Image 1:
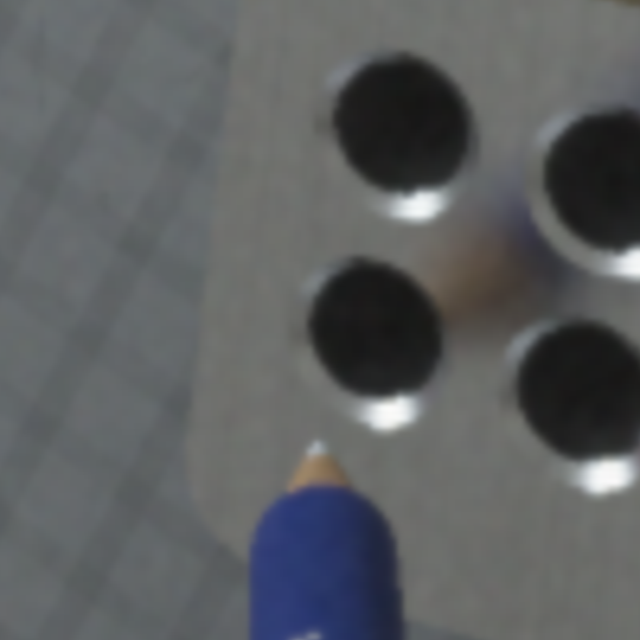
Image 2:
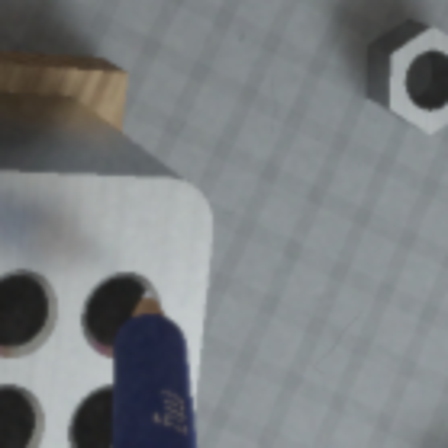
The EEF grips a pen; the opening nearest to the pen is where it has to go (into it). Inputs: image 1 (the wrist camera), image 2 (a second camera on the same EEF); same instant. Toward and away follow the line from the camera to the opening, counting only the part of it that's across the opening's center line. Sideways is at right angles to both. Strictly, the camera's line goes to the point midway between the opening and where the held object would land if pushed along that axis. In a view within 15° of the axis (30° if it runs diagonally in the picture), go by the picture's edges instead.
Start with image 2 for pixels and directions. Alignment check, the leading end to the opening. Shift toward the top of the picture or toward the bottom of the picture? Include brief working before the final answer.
Leading end at (148, 294), opening at (121, 315)
Gap along the axis ≈ 6.9 mm
Pushed straight in, it lands at (132, 278)
Its miss has a component of 35.6 px toward the top of the picture
Scale that way ≈ 6.94 px/mm
Offset = 35.6 / 6.94 = 5.1 mm
Answer: Down

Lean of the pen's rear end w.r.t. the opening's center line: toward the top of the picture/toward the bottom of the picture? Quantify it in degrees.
Down, 4 degrees

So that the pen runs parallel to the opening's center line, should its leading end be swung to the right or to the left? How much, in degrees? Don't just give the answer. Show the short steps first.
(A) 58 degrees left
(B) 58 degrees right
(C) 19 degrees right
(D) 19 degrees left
Leading end at (148, 294)
30 mm back along its center line: (152, 401)
If it were straight, that would be at (232, 381)
The difference has a component of 75.7 px to the left
At about 7.72 px/mm, that's 75.7 / 7.72 = 9.8 mm
Its rear end leans asin(9.8 / 30) = 19° that way, so its leading end points to the right
Answer: D
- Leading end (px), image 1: (319, 447)
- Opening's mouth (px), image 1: (369, 341)
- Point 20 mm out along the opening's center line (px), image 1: (282, 468)
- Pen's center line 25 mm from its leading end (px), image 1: (326, 619)
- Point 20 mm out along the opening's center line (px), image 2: (170, 370)
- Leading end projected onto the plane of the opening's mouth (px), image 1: (347, 405)
